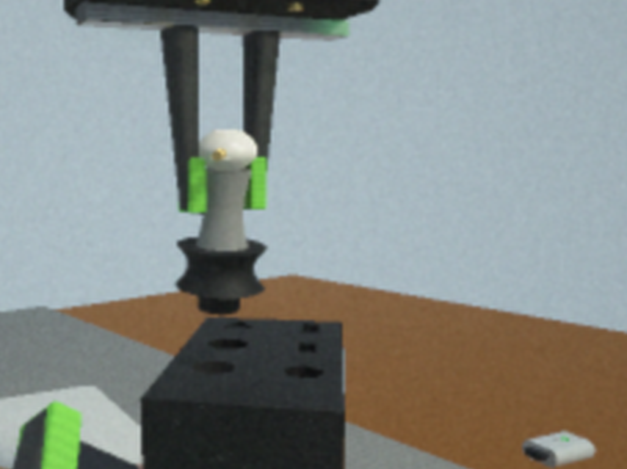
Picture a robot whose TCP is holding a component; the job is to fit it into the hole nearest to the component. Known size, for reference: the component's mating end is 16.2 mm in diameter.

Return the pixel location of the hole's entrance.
x=214, y=367

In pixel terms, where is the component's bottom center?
x=218, y=308

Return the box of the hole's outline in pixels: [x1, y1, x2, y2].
[192, 360, 236, 373]

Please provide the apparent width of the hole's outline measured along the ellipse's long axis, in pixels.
44 px

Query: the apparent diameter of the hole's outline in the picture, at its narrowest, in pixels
13 px

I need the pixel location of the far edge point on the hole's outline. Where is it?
x=214, y=360

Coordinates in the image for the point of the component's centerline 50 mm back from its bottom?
x=225, y=175

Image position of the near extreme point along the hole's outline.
x=214, y=373

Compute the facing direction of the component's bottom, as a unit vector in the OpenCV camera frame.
[-0.03, 0.97, 0.25]

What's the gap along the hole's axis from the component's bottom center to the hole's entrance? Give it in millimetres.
22.4 mm

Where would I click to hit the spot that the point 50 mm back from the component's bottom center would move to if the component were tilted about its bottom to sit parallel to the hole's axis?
x=217, y=174

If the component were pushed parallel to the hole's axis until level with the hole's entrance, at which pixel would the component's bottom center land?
x=218, y=366

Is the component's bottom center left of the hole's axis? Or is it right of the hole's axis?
Right

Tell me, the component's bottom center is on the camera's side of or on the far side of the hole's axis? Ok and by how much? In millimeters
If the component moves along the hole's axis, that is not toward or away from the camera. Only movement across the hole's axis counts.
Can't tell exactly from this view: probably between 8.0 mm to the camera's side and 7.0 mm to the far side. I'd look again from closer, or from another side.

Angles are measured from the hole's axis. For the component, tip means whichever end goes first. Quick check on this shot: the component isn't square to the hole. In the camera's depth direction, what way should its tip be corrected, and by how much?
Toward the camera, 5°

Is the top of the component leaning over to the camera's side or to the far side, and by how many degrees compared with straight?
To the camera's side, 5 degrees.

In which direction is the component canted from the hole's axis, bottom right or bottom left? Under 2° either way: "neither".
Left

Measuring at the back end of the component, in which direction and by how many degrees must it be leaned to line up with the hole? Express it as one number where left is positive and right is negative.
+3°
